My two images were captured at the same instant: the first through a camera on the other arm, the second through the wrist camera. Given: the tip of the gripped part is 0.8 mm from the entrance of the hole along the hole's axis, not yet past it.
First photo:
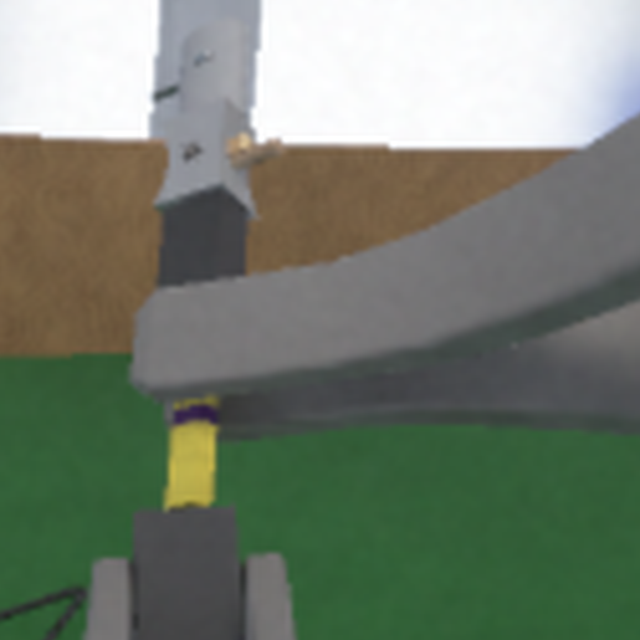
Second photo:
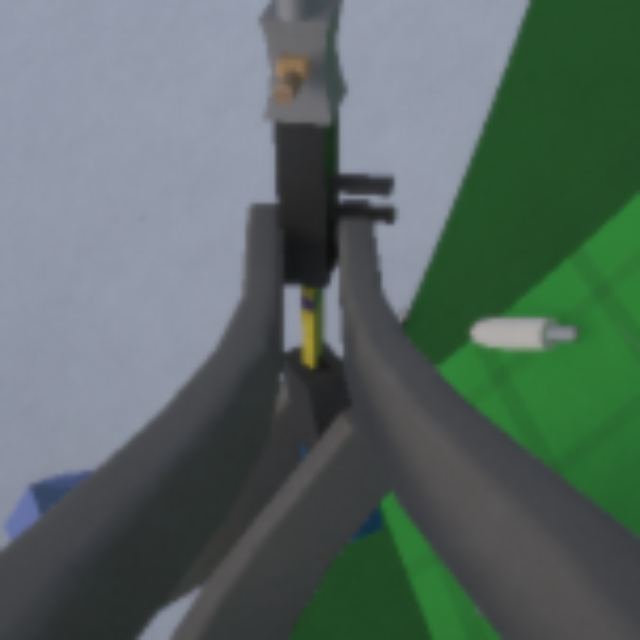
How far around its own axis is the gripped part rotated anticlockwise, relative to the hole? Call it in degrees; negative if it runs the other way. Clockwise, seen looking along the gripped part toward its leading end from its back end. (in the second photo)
-35

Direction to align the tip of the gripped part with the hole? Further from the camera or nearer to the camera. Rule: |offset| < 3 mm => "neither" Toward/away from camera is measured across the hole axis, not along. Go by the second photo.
neither

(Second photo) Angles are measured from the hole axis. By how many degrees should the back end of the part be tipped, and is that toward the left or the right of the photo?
8°, toward the left.

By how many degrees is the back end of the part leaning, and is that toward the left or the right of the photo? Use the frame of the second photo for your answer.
8°, toward the right.

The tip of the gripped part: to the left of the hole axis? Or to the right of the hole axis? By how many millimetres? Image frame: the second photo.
left, 0.2 mm

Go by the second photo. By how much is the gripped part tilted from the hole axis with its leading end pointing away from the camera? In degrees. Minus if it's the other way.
6

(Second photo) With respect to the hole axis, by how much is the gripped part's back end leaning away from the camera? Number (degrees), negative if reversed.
-6
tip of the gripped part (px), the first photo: [184, 506]
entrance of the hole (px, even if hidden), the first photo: [183, 516]
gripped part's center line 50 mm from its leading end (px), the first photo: [214, 61]
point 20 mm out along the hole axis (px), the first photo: [170, 305]
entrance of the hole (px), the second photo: [315, 362]
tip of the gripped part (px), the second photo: [312, 357]
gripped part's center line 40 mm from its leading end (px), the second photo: [303, 17]
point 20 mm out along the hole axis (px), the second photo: [281, 203]
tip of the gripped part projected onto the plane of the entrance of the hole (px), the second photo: [314, 363]
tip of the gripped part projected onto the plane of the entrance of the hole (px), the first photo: [184, 515]
